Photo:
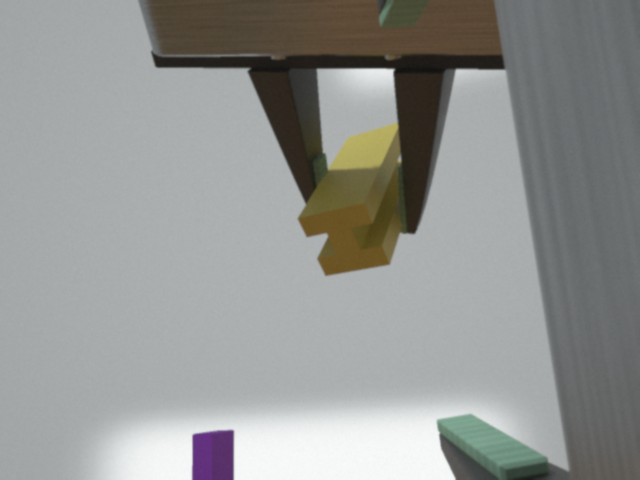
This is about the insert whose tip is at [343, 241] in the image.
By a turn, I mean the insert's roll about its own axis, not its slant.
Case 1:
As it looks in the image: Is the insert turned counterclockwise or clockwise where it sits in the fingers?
counterclockwise

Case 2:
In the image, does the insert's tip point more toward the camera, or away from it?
toward
